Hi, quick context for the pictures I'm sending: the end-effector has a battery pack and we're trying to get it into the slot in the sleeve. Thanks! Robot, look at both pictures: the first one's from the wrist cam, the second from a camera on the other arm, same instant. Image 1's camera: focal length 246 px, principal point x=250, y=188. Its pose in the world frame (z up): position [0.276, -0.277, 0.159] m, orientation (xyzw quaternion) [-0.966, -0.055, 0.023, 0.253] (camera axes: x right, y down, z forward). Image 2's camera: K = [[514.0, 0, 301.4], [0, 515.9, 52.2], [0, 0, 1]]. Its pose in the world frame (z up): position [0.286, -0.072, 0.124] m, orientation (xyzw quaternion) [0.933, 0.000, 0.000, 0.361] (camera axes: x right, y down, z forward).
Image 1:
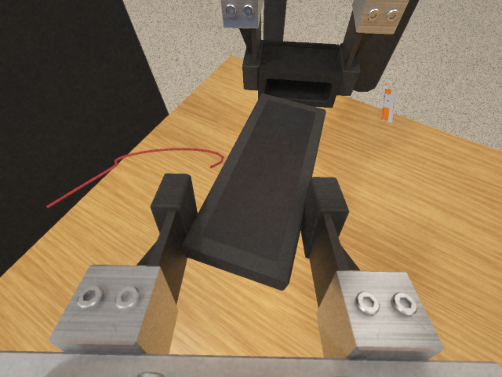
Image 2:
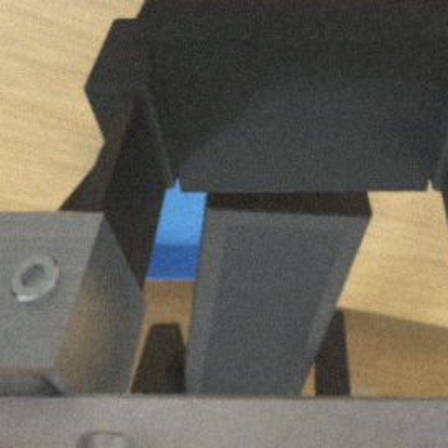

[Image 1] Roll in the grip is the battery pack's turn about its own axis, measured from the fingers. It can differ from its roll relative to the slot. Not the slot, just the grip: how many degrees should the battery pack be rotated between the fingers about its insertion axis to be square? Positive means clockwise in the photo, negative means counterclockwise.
-4°
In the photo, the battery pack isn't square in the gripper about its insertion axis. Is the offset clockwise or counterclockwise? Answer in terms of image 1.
Clockwise
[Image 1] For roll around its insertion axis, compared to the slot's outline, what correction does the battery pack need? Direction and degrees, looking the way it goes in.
Counterclockwise 5°
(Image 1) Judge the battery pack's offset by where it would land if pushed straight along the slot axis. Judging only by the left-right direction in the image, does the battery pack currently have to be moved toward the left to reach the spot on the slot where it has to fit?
No
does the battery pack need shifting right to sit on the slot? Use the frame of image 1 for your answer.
yes
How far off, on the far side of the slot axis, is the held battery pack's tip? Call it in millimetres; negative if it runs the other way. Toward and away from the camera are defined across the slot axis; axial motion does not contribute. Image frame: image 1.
2.1
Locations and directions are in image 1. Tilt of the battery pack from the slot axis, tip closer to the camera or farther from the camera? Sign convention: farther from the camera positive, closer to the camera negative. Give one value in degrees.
2
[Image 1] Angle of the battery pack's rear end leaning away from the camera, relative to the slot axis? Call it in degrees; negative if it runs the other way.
-2
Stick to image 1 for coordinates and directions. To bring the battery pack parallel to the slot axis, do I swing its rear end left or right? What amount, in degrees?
right, 11°
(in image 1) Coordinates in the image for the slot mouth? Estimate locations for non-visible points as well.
x=297, y=90
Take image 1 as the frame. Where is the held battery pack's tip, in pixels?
x=291, y=109
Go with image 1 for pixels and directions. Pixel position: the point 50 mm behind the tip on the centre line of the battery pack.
x=267, y=173
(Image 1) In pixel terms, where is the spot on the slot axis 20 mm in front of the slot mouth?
x=297, y=111
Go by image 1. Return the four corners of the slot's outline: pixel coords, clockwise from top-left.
x=265, y=79, x=332, y=83, x=327, y=101, x=264, y=97
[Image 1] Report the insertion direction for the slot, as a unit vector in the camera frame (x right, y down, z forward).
[0.12, -0.79, 0.60]
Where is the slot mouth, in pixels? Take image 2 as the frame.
x=303, y=154
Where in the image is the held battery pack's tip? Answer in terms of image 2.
x=290, y=193
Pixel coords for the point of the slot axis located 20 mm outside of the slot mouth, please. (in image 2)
x=303, y=218
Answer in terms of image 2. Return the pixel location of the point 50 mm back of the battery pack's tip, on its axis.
x=258, y=317
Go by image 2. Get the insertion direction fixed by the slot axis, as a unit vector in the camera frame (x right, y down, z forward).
[0.00, -0.83, -0.56]
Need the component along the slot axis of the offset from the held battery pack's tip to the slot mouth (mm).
14.6 mm
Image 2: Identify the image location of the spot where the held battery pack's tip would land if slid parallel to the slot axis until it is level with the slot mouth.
x=290, y=145
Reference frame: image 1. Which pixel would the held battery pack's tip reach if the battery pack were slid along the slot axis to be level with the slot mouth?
x=291, y=94
